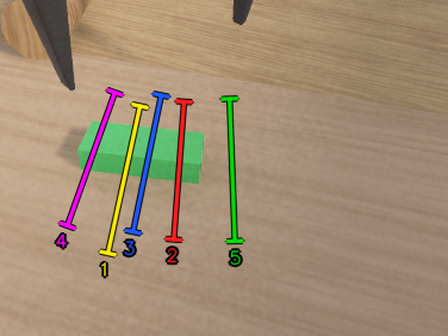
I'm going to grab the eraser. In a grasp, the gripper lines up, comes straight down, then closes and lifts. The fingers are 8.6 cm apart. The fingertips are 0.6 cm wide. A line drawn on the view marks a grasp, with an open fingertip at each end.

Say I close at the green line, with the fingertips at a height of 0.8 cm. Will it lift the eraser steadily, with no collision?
No.
